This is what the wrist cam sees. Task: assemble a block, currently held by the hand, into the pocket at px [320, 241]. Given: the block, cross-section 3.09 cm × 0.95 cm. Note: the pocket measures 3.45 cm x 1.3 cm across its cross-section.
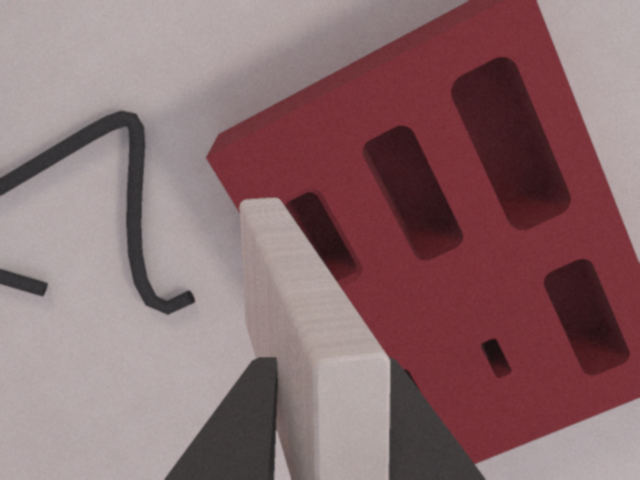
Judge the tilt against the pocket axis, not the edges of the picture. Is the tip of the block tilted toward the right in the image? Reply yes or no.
no
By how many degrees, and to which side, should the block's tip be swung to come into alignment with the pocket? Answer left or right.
12 degrees, right
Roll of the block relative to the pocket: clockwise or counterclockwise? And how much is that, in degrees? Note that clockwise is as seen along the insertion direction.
28° clockwise
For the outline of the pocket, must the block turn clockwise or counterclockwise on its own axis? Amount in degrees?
28° counterclockwise
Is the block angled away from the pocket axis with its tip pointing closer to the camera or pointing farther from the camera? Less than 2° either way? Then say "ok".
farther
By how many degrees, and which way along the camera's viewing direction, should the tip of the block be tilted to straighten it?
7° toward the camera
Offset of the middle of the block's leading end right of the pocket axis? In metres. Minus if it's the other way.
-0.015
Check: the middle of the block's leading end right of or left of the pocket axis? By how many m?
0.015 m left
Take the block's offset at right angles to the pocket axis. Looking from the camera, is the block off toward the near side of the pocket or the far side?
Near side
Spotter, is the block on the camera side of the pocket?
Yes
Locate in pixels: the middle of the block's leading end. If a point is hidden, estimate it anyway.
(263, 263)
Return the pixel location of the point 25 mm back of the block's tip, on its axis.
(280, 304)
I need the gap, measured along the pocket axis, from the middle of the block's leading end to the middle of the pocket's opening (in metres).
0.078
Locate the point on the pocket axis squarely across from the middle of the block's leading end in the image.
(320, 365)
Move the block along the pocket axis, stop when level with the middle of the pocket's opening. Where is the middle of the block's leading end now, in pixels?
(281, 164)
